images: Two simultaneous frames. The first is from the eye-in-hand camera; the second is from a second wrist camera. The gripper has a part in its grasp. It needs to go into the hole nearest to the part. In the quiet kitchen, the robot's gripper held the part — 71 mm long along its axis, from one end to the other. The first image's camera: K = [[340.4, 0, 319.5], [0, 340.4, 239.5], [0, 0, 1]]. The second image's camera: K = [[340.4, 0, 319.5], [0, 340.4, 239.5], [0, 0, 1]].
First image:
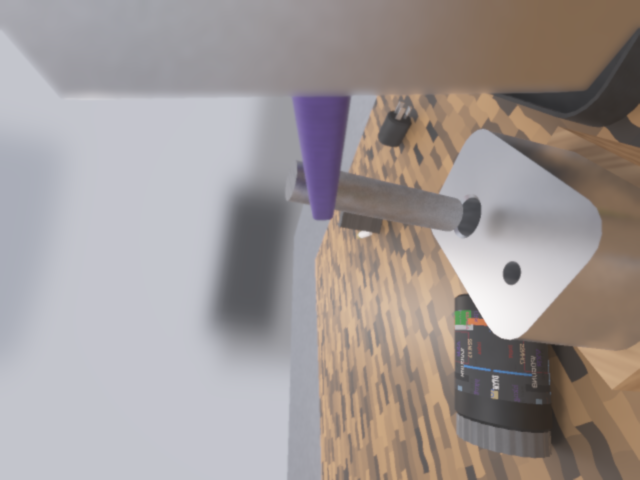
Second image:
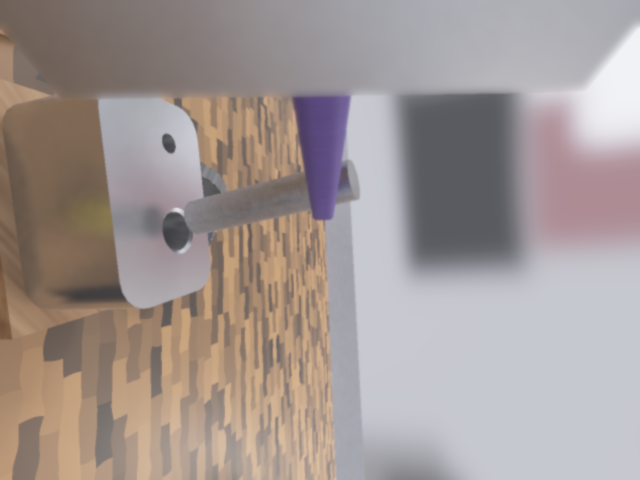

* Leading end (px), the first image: (450, 214)
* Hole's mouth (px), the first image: (466, 216)
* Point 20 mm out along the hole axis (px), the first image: (425, 208)
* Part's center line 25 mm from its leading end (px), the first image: (400, 203)
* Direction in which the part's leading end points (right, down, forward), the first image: [0.93, 0.15, 0.33]
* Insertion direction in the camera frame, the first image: [0.97, 0.15, 0.20]
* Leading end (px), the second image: (196, 217)
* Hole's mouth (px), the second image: (178, 230)
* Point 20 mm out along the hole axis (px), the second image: (218, 227)
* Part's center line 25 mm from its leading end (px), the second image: (245, 205)
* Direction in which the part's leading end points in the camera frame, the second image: [-0.92, 0.17, 0.35]
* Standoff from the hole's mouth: 10.9 mm
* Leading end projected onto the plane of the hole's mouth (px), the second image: (174, 219)
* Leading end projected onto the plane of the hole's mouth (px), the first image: (472, 218)

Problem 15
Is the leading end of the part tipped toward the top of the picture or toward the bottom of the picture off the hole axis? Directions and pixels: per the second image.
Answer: Down

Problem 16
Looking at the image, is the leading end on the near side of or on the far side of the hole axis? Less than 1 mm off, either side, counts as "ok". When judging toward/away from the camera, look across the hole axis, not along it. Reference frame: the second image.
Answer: Near side

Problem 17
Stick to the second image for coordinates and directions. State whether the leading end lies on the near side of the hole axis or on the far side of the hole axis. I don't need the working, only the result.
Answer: Near side

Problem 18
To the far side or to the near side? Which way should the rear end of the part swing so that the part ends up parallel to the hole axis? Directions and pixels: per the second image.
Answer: Far side

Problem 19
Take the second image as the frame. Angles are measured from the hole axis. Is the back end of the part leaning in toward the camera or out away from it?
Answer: toward

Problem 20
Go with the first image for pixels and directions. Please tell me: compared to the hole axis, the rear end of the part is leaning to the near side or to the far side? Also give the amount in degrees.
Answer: 7.4° to the near side
